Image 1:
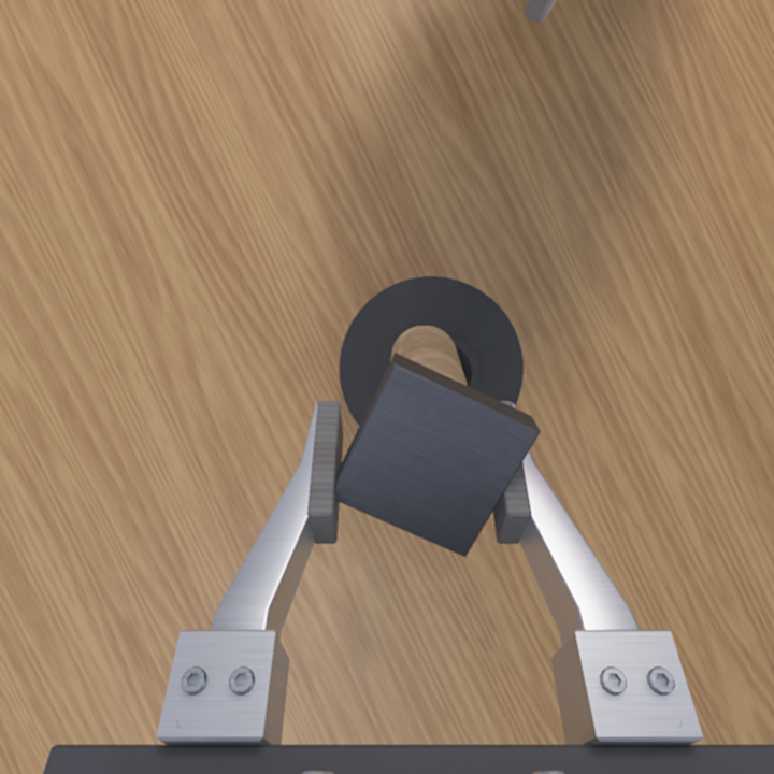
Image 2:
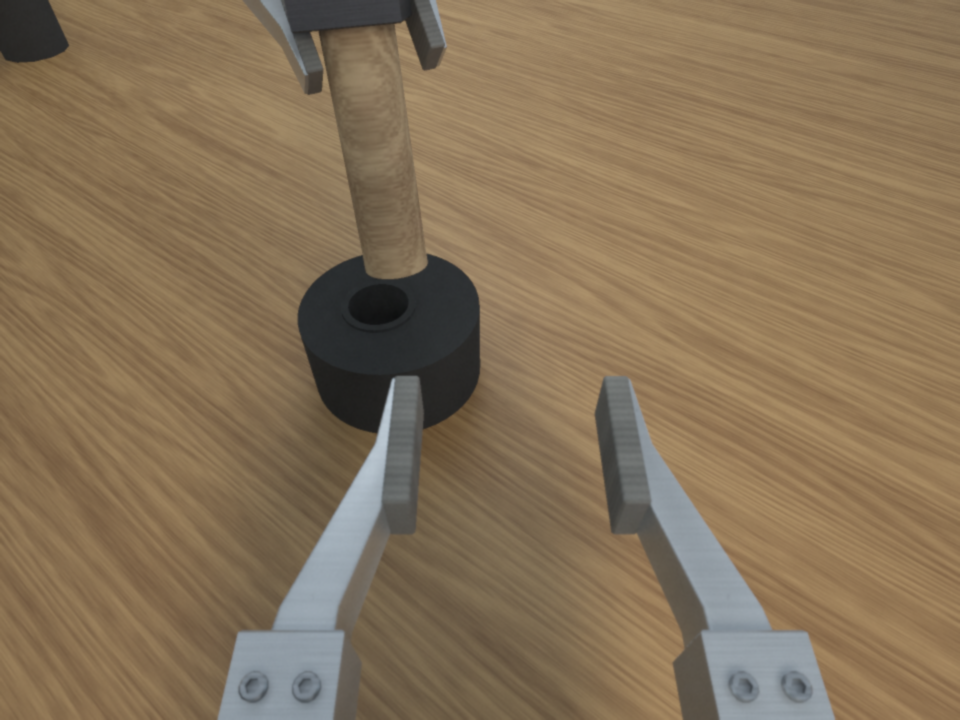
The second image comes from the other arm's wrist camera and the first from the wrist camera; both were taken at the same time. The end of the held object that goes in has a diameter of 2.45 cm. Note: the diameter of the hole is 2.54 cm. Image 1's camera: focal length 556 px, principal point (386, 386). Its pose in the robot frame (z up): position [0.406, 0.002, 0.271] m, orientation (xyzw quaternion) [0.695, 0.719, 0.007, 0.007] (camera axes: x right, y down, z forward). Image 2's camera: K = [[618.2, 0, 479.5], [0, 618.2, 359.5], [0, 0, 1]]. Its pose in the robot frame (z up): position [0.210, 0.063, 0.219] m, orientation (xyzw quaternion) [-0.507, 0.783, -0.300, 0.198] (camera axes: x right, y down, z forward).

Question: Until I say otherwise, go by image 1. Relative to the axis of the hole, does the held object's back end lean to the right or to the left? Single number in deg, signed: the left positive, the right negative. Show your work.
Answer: Tip at (424, 357)
50 mm back along its center line: (427, 399)
If it were straight, that would be at (435, 352)
The difference has a component of 8.3 px to the left
At about 3.49 px/mm, that's 8.3 / 3.49 = 2.4 mm
Its back end leans asin(2.4 / 50) = 3° that way, so its tip points to the right
Final answer: +3
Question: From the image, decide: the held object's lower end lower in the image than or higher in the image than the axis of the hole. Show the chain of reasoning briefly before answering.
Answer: Tip at (424, 357), hole at (441, 373)
Gap along the axis ≈ 21.7 mm
Pushed straight in, it lands at (420, 359)
Its miss has a component of 13.6 px toward the top of the picture
Scale that way ≈ 2.42 px/mm
Offset = 13.6 / 2.42 = 5.6 mm
Final answer: higher
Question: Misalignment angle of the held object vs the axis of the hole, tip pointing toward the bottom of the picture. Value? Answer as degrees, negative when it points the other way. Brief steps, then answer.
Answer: Tip at (424, 357)
50 mm back along its center line: (427, 399)
If it were straight, that would be at (435, 352)
The difference has a component of 47.7 px toward the bottom of the picture
At about 3.49 px/mm, that's 47.7 / 3.49 = 13.7 mm
Its back end leans asin(13.7 / 50) = 16° that way, so its tip points toward the top of the picture
Final answer: -16
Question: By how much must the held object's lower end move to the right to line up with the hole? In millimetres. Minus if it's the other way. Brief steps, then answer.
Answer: Tip at (424, 357), hole at (441, 373)
Gap along the axis ≈ 21.7 mm
Pushed straight in, it lands at (420, 359)
Its miss has a component of 20.6 px to the left
Scale that way ≈ 2.42 px/mm
Offset = 20.6 / 2.42 = 8.5 mm
Final answer: +8.5
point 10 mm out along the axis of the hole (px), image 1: (443, 372)
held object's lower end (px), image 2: (396, 265)
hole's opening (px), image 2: (378, 303)
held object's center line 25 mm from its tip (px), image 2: (386, 203)
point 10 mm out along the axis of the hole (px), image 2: (375, 285)
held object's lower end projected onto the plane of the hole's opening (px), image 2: (402, 305)
